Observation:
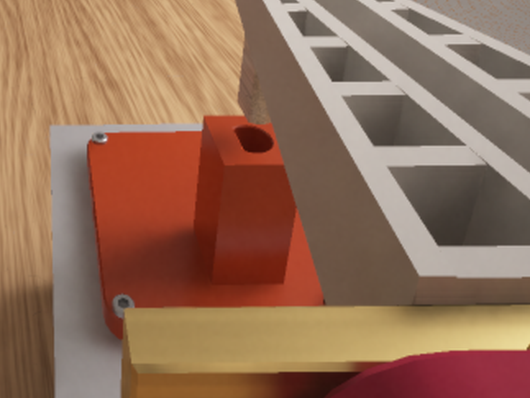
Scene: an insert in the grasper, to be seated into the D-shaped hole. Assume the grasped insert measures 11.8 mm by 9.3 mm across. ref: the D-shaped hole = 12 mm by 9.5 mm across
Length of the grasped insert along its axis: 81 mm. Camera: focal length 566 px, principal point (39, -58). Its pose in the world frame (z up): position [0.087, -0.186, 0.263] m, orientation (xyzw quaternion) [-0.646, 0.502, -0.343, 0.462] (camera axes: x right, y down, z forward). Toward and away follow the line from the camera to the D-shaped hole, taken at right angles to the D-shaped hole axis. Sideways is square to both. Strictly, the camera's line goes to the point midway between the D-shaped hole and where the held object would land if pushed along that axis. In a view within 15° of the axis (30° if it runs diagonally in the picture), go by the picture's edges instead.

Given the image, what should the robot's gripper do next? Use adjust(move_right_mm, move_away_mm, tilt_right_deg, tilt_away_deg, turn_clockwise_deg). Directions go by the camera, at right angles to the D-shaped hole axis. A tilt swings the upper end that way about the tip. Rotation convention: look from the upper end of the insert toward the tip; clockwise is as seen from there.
adjust(-0.1, 0.0, 0, 0, 0)

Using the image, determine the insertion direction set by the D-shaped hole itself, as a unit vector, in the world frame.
[0.00, 0.00, -1.00]

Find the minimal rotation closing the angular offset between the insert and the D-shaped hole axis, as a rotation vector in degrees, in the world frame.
[0, 0, 0]

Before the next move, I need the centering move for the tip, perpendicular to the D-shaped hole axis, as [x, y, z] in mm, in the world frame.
[0.0, 0.1, 0.0]

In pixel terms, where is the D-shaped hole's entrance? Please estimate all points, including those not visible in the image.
(250, 138)

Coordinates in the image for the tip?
(254, 111)

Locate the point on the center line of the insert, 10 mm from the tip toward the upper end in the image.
(257, 82)

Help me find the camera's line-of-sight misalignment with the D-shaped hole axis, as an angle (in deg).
53°

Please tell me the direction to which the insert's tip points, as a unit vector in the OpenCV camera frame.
[0.02, 0.94, 0.34]

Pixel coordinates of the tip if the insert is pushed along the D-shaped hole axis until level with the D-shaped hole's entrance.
(250, 138)
